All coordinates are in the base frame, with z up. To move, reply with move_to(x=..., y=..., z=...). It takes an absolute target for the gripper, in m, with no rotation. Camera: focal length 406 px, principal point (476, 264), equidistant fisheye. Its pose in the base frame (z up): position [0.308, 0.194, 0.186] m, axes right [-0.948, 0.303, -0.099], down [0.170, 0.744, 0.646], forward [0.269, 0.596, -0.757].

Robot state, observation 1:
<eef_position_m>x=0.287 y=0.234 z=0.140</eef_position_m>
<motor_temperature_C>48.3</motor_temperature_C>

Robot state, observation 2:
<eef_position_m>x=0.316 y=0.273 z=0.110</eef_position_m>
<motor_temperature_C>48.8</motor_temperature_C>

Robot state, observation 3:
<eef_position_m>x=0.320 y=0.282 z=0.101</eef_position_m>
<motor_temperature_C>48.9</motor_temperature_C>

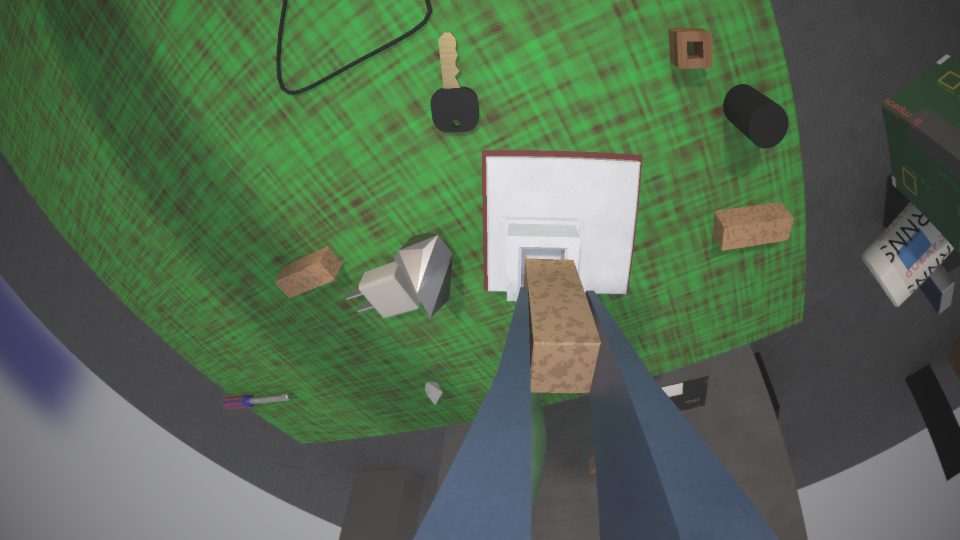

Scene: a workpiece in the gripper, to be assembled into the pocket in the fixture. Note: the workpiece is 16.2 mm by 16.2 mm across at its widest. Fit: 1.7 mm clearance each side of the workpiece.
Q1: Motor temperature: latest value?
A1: 48.9 C

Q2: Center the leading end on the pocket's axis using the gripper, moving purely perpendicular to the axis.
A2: move_to(x=0.323, y=0.297, z=0.106)

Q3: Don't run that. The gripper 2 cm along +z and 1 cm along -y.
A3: move_to(x=0.320, y=0.272, z=0.121)

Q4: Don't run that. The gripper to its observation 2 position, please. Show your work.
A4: Now at x=0.320 y=0.282 z=0.101
Move by x=-0.004 y=-0.009 z=0.009
x: 0.320 - 0.004 = 0.316
y: 0.282 - 0.009 = 0.273
z: 0.101 + 0.009 = 0.110
Answer: move_to(x=0.316, y=0.273, z=0.110)
